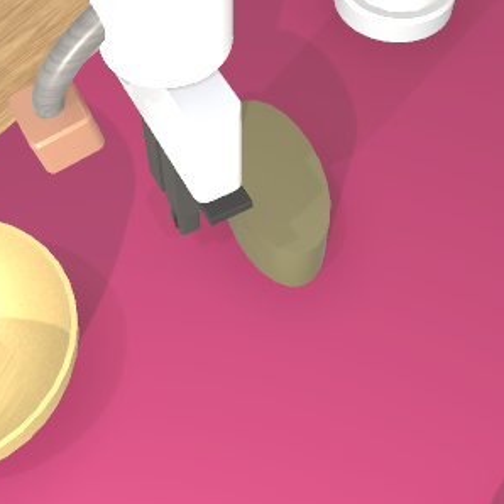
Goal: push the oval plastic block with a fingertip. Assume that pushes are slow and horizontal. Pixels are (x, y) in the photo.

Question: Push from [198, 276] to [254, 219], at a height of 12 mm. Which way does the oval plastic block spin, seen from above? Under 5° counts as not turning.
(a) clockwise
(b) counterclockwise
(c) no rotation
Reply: c
